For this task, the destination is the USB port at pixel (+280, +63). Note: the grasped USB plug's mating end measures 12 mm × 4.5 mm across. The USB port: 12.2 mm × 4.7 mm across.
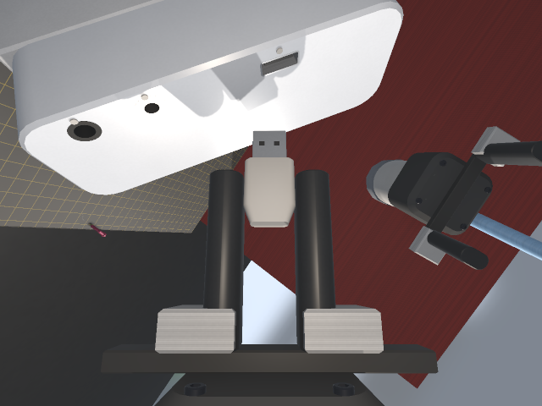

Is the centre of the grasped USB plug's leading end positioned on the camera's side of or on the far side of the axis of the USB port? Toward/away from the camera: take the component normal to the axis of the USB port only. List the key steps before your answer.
Tip at [269, 134], USB port at [280, 63]
Gap along the axis ≈ 9.3 mm
Pushed straight in, it lands at [260, 114]
Its miss has a component of 35.4 px away from the camera
Scale that way ≈ 1.9 px/mm
Offset = 35.4 / 1.9 = 18.6 mm
Final answer: far side
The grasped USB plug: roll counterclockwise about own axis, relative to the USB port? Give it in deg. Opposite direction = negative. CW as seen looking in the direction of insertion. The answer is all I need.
-4
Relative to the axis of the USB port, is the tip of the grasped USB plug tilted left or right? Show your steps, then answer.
Tip at [269, 134]
30 mm back along its center line: [269, 209]
If it were straight, that would be at [301, 204]
The difference has a component of 29.9 px left
At about 3.0 px/mm, that's 29.9 / 3.0 = 10.0 mm
Its rear end leans asin(10.0 / 30) = 19° that way, so its tip points right
Final answer: right
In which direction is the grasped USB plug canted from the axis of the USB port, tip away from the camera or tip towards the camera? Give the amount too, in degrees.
8° away
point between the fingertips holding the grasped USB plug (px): [269, 179]
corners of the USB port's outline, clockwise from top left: [261, 64], [297, 51], [297, 63], [262, 75]
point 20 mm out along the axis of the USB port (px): [304, 111]
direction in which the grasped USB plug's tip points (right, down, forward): [0.00, -0.91, 0.41]
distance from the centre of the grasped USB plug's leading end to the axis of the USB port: 23.0 mm
